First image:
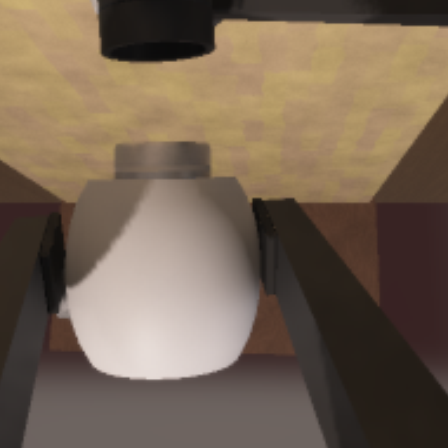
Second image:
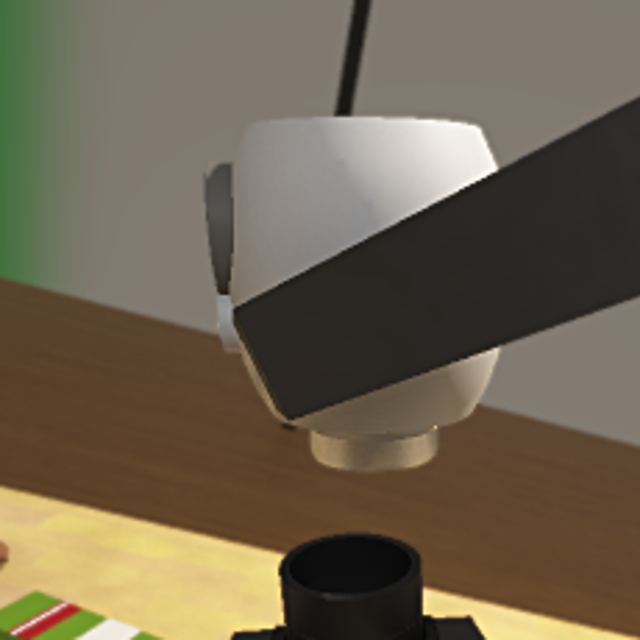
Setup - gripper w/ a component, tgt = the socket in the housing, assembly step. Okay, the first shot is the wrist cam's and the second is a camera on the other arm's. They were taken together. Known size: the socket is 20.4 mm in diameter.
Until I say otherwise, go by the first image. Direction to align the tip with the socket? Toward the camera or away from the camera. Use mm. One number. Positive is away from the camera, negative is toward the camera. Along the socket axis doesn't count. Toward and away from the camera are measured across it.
4.9
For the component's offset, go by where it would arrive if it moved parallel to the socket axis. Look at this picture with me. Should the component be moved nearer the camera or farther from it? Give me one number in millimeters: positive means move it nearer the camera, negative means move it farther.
-4.9 mm
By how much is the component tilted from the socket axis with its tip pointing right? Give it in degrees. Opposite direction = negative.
3
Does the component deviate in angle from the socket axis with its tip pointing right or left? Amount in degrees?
Right, 3 degrees
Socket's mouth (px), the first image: [158, 52]
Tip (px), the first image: [162, 143]
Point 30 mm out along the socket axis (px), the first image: [168, 194]
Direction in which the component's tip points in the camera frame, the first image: [-0.01, -1.00, 0.00]
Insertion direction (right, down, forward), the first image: [-0.07, -1.00, 0.00]
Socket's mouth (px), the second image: [350, 563]
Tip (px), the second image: [375, 452]
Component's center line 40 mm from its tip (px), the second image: [365, 153]
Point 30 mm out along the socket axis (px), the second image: [339, 383]
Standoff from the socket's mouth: 19.5 mm
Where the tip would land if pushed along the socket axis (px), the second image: [379, 565]
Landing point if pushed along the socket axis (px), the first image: [156, 47]
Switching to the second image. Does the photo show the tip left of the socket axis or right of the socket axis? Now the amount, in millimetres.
Right, 4.8 mm
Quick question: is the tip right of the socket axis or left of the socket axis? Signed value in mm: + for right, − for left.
4.8
